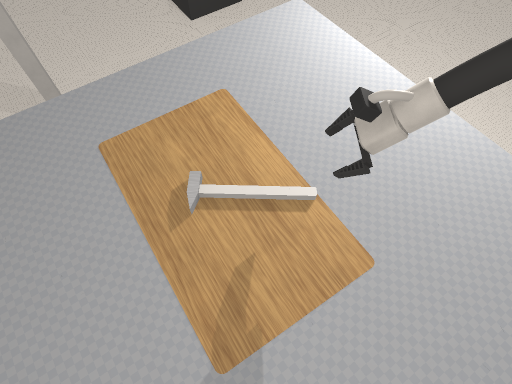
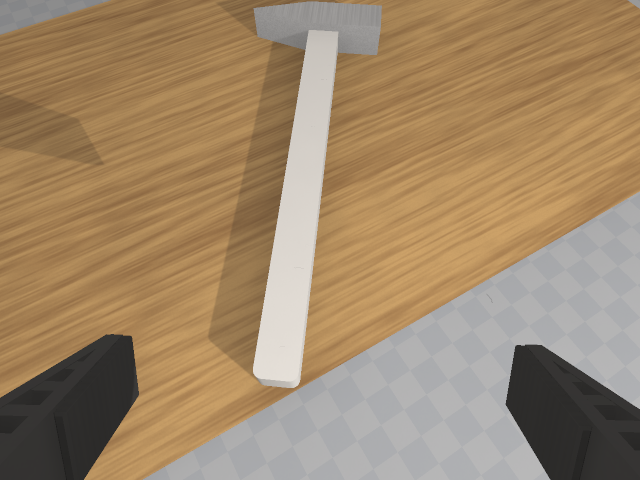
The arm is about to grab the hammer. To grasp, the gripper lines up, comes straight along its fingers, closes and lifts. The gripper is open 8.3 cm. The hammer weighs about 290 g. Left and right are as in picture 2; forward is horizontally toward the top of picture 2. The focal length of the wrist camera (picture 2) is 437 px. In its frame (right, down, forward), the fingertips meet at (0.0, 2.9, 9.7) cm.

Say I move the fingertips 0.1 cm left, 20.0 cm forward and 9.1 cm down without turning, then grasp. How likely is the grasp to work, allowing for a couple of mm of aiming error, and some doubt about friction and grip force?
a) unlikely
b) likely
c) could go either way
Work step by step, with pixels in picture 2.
Open fingertips: (252, 68) and (385, 71)
Their height above the table: 1.7 cm
Way in: clear.
The fingers overlap it by 0.7 cm from their tips.
Width at the pads: 1.9 cm
Once gripped, the pads press on it about 5° from head-on.
Weight: about 290 g
Center of mass: (326, 46)
The pads can hold that.
Answer: b

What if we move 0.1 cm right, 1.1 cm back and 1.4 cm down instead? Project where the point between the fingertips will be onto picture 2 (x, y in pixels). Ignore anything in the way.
(327, 428)

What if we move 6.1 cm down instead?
(321, 406)
